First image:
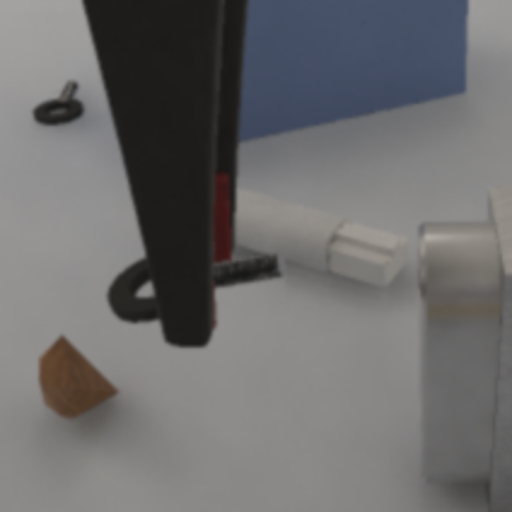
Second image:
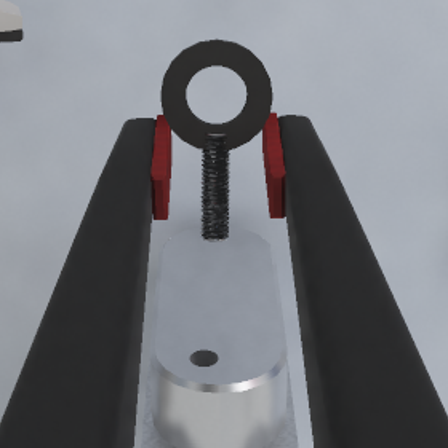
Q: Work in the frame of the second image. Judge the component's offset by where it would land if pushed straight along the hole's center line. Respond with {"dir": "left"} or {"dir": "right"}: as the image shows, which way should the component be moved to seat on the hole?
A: {"dir": "left"}
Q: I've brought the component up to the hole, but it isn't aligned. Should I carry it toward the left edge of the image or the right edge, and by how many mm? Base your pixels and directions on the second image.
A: The left edge, 1.7 mm
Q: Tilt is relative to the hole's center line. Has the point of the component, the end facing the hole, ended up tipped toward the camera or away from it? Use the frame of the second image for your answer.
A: Toward the camera
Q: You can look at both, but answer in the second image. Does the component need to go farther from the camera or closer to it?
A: Farther from the camera, by 2.2 mm.
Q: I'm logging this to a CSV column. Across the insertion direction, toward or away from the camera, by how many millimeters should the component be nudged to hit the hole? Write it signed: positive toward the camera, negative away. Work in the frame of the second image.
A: -2.2
